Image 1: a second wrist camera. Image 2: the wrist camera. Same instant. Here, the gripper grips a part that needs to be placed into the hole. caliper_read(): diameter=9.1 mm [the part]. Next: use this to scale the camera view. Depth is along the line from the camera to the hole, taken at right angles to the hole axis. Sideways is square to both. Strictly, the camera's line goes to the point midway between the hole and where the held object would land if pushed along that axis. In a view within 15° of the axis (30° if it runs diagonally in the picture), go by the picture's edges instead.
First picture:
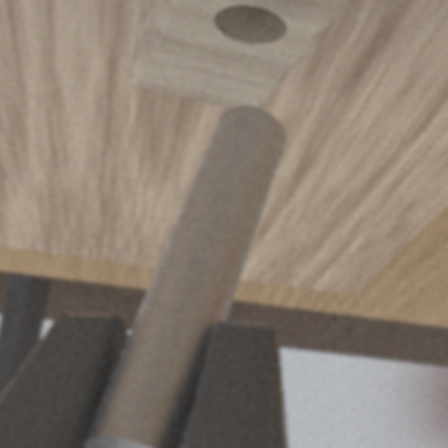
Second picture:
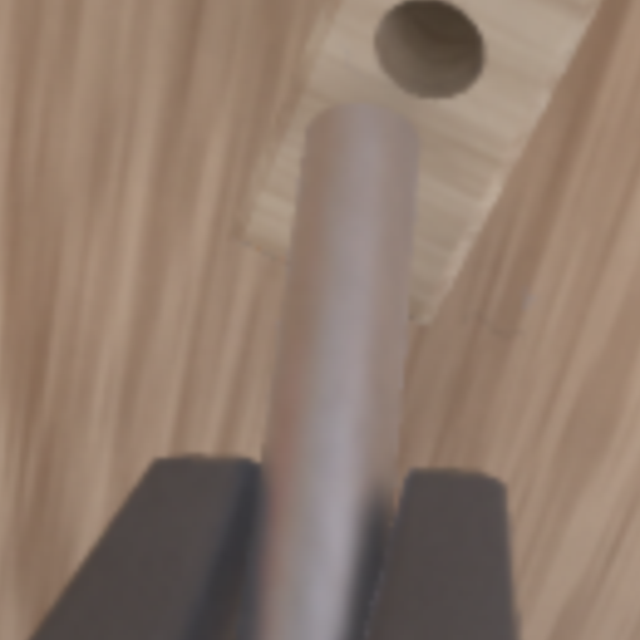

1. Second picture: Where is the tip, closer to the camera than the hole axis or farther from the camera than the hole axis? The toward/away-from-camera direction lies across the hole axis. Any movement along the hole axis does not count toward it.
farther
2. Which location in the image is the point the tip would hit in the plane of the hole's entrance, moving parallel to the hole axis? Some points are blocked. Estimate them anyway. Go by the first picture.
[265, 23]
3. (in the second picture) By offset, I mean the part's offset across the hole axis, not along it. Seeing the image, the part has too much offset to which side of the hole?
The left
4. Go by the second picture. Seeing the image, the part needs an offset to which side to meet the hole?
The right
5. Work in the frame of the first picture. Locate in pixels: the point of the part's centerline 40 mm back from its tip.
[148, 408]
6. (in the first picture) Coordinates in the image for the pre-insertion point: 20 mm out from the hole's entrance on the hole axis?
[232, 160]
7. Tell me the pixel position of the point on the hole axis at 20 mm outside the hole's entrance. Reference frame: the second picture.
[379, 159]
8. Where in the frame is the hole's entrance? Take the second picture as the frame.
[429, 49]
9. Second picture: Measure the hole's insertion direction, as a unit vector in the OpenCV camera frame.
[0.08, -0.53, 0.84]
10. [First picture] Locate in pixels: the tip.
[252, 131]
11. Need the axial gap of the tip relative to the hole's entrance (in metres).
0.0162 m
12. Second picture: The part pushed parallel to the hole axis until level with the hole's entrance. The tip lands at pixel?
[405, 55]
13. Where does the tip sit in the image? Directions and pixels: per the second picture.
[363, 142]
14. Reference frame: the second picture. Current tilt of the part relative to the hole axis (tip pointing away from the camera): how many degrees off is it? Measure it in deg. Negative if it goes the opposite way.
-15
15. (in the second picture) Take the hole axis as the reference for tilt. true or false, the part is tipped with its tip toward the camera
true
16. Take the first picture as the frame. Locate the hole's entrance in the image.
[250, 25]
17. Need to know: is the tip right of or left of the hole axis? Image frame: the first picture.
right
